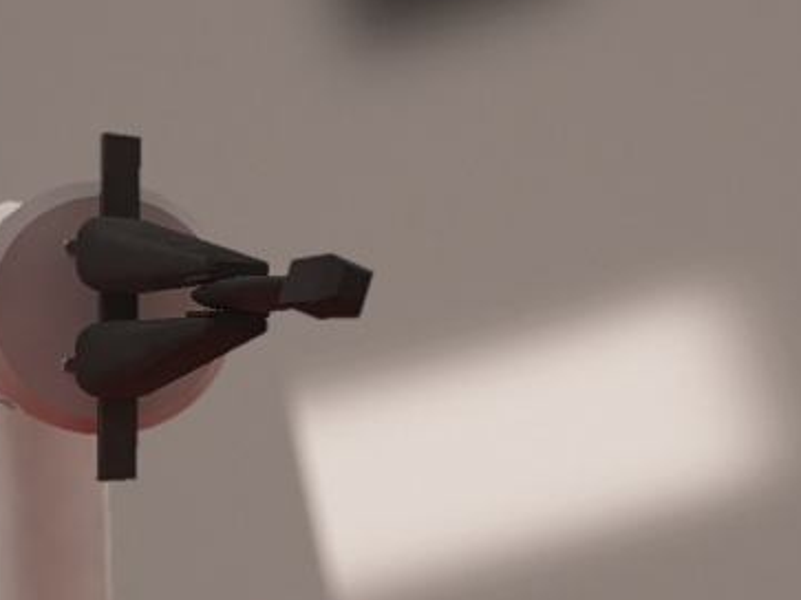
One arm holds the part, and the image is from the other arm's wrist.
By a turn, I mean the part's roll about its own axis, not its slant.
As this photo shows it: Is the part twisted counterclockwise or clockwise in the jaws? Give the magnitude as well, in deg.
Clockwise, 18.3°
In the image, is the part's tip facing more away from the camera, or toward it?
Toward
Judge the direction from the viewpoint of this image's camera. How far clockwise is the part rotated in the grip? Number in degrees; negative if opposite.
18.3
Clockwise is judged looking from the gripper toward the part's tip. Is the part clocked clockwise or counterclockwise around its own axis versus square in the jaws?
Counterclockwise
